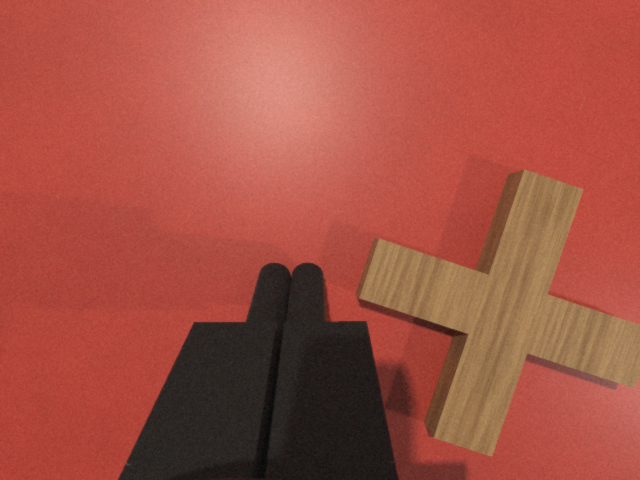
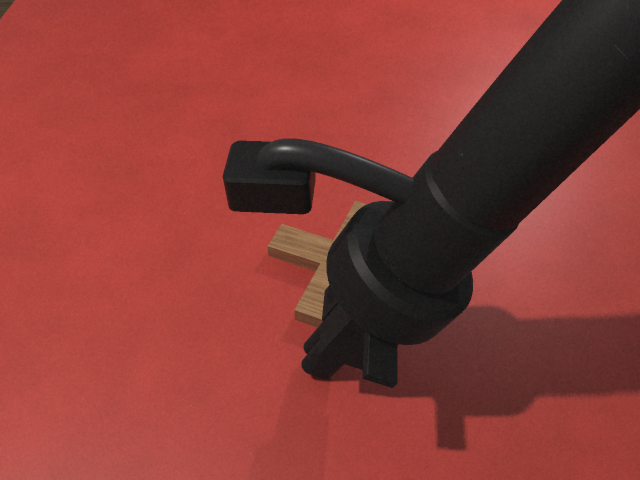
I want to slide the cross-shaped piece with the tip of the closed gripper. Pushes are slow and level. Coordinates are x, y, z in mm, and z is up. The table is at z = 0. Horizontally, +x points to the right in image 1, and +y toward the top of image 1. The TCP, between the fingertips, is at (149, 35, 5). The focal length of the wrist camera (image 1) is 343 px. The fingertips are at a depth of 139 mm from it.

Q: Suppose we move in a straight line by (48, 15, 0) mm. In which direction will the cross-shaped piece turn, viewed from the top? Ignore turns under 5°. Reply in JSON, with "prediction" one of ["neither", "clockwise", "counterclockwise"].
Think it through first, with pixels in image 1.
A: The push goes from (292, 284) to (411, 246).
In image 1, it goes mostly right.
The center of mass is at (500, 310).
The push's line passes above the center of mass.
Pushing right, above the center of mass, turns it clockwise.
Answer: {"prediction": "clockwise"}

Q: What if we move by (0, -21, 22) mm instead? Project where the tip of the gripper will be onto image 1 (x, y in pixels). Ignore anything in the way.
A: (287, 355)

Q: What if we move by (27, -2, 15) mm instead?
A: (363, 296)
